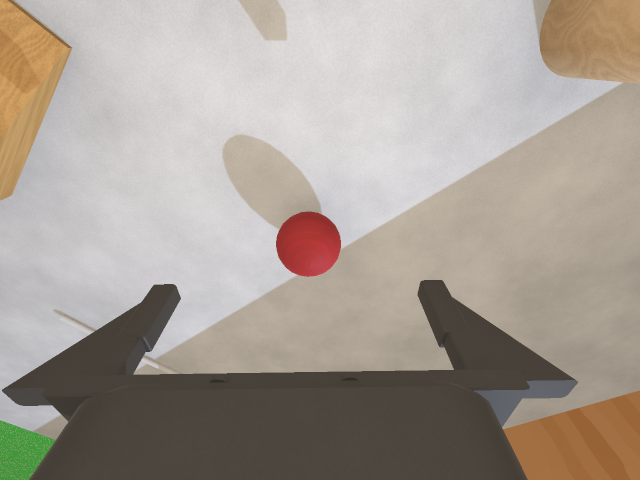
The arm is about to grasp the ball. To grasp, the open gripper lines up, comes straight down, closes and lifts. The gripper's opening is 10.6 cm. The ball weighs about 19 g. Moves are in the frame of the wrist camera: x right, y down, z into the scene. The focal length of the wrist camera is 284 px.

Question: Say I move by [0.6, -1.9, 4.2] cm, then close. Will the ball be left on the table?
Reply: No

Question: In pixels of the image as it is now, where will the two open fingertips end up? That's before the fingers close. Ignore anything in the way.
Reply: [224, 246] and [403, 243]
